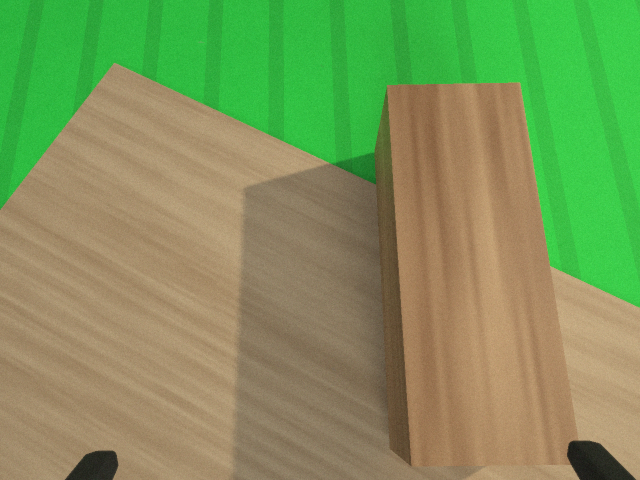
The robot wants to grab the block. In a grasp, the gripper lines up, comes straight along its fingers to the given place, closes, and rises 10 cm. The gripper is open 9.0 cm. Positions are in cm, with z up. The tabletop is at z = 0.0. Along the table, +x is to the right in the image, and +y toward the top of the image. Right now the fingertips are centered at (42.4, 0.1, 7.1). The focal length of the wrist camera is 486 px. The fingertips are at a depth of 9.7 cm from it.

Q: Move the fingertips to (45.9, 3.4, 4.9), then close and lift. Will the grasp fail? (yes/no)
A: yes

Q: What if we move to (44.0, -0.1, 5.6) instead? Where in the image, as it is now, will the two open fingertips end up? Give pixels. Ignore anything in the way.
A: (215, 459) and (611, 451)

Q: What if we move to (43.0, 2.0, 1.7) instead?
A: (216, 371) and (498, 365)
